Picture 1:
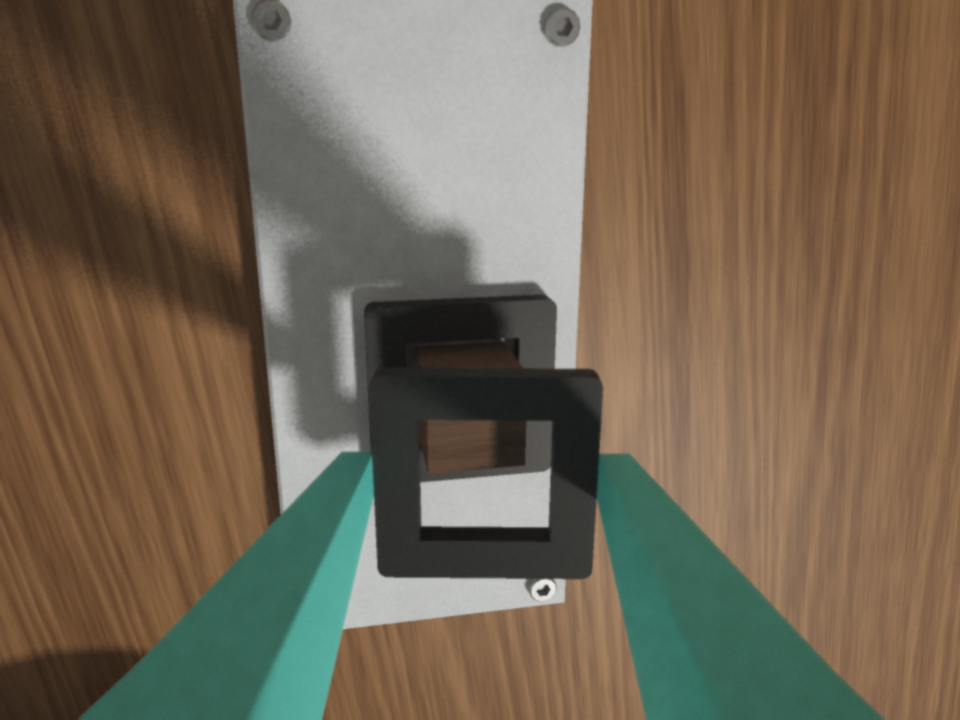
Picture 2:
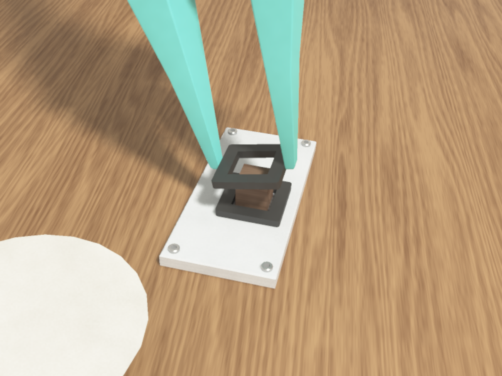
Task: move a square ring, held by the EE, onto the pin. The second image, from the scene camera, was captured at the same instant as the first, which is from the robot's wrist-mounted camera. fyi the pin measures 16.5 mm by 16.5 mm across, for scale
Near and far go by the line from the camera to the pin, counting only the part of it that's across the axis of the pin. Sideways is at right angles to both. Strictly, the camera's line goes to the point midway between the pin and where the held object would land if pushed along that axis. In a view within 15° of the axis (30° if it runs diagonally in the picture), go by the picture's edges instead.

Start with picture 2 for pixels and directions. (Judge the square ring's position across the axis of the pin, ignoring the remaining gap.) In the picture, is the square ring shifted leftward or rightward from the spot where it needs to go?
It's shifted leftward.
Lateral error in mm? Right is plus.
-1.1 mm
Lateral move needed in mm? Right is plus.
1.1 mm
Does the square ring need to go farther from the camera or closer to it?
Farther from the camera, by 4.5 mm.
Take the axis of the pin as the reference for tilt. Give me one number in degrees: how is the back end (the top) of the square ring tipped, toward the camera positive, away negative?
-2°
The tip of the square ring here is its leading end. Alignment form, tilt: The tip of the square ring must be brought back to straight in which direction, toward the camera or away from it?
The tip must be brought back 2° away from the camera.
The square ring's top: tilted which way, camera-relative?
Away from the camera.
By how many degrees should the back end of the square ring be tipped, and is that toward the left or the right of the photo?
11°, toward the right.
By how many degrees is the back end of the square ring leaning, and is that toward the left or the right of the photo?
11°, toward the left.
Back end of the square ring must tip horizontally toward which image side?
Right
